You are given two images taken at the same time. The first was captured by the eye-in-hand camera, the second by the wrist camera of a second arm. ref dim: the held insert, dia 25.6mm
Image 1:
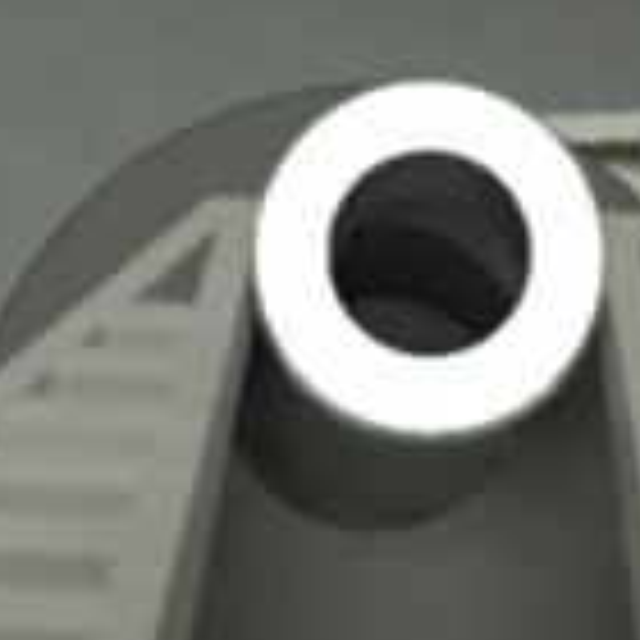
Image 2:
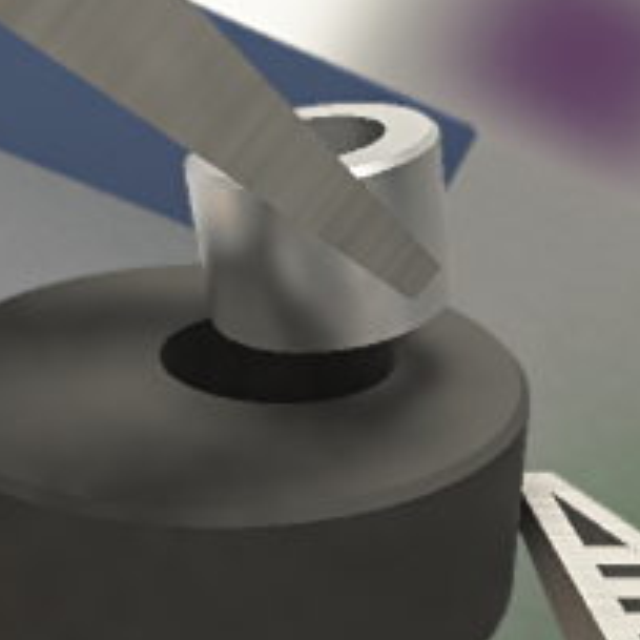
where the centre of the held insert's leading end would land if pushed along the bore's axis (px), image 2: (328, 362)
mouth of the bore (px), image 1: (375, 369)
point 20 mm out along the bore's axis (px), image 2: (280, 176)
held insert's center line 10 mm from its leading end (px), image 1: (427, 268)
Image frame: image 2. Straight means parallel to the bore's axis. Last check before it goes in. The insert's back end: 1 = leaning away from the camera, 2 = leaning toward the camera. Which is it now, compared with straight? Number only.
2
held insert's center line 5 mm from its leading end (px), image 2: (324, 252)
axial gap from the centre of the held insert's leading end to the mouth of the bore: 7.6 mm
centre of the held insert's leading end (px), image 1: (425, 289)
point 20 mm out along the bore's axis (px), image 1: (370, 291)
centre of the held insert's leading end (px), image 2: (330, 296)
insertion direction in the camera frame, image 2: [0.00, 0.95, 0.32]
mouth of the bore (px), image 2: (277, 353)
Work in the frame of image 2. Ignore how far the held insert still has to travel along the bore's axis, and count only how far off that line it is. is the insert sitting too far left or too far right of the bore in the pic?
too far right
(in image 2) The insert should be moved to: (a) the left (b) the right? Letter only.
a
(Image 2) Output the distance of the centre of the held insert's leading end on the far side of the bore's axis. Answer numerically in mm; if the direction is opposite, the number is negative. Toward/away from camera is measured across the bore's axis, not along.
-2.1
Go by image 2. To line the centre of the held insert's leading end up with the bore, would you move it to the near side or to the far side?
far side
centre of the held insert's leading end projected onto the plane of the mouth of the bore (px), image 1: (424, 318)
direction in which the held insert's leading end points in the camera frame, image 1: [-0.01, 0.37, 0.93]
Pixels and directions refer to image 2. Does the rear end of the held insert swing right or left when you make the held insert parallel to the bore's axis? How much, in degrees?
9 deg right
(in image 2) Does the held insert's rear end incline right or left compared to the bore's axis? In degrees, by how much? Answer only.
9 deg left
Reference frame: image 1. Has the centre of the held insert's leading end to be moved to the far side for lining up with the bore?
no
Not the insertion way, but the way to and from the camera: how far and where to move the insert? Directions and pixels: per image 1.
4.2 mm closer to the camera
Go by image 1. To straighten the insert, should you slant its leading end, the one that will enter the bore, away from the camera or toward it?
toward
